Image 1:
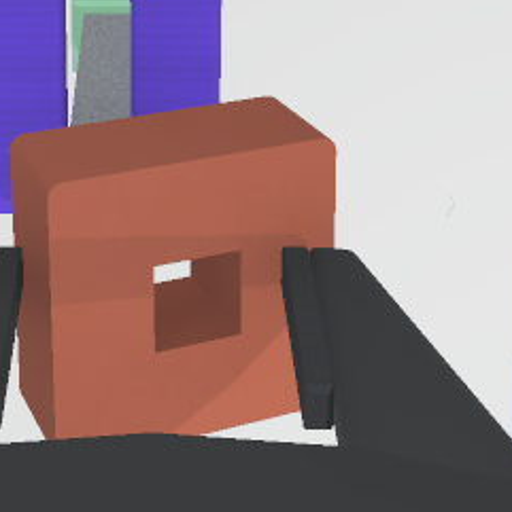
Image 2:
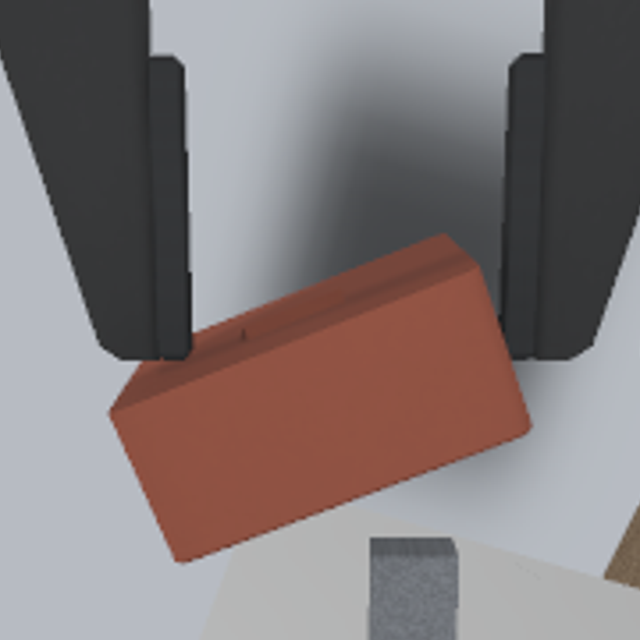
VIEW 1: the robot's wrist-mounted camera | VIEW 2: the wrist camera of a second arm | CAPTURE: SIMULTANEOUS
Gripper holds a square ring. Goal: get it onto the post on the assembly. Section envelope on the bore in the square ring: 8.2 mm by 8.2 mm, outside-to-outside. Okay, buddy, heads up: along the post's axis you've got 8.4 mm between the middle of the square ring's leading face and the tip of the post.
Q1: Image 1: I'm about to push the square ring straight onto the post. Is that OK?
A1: Not yet. Swing the square ring's back end 21° left and 5° farther from the camera, pivoting on its leading end. Shift the square ring 5.4 mm left and 5.3 mm farther from the camera. Then push it straight on.

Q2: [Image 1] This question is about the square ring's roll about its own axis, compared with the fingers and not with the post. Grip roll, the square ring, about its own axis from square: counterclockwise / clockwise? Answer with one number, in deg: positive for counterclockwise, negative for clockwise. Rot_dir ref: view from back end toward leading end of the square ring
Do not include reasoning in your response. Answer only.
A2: 1
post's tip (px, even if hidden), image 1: (94, 245)
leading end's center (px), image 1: (150, 244)
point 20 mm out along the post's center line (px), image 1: (86, 364)
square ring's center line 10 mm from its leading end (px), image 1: (190, 292)
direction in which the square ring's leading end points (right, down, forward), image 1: [-0.36, -0.22, 0.91]
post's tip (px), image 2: (413, 546)
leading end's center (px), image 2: (347, 456)
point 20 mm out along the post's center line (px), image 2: (418, 298)
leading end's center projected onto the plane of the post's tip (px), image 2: (346, 561)
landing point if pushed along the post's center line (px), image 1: (150, 201)

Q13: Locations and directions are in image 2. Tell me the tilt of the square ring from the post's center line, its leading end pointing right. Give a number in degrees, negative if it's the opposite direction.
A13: 21

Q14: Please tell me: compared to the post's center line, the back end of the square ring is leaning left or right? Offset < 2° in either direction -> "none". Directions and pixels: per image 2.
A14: left
